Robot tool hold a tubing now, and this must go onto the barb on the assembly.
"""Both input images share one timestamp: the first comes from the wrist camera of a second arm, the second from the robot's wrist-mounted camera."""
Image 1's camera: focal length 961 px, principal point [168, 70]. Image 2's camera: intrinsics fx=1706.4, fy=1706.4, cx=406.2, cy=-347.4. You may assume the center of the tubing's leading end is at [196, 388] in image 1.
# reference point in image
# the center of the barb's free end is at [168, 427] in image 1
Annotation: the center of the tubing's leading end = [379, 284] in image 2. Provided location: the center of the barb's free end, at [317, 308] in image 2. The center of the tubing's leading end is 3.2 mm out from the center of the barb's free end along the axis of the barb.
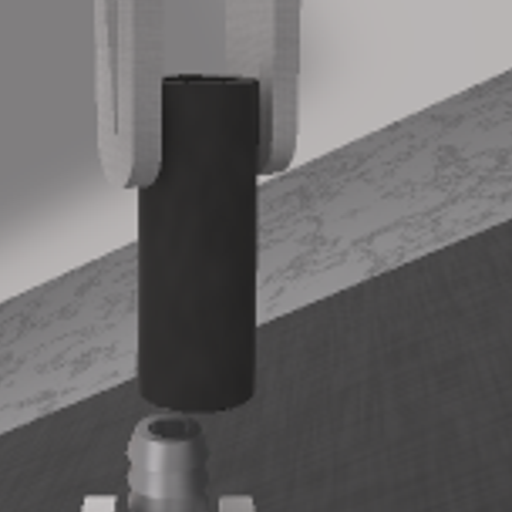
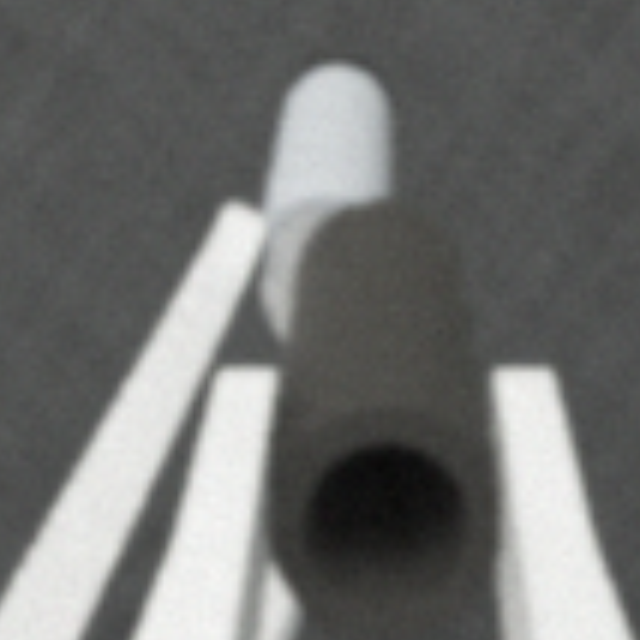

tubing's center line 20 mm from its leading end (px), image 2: [381, 367]
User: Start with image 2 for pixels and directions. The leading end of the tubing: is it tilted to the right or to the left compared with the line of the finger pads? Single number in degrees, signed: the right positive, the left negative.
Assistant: -1
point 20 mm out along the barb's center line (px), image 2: [308, 396]
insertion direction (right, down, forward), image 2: [-0.01, -0.03, 1.00]
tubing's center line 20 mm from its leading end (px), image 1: [197, 261]
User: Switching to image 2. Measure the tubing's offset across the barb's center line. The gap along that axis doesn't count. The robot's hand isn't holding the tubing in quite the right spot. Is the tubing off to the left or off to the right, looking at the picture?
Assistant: It's off to the right.
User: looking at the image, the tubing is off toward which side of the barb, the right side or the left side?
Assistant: the right side
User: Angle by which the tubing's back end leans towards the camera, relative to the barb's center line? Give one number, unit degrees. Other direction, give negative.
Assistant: +1
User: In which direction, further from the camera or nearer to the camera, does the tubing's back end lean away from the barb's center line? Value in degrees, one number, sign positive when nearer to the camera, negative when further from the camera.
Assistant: +1
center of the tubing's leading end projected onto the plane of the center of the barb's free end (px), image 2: [379, 272]
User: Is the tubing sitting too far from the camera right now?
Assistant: No
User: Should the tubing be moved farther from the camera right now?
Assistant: Yes
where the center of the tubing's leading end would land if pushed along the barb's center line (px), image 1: [196, 409]
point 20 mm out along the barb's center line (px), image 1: [168, 296]
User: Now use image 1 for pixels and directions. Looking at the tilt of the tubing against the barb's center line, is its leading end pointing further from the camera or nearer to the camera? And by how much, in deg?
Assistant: nearer, 1°
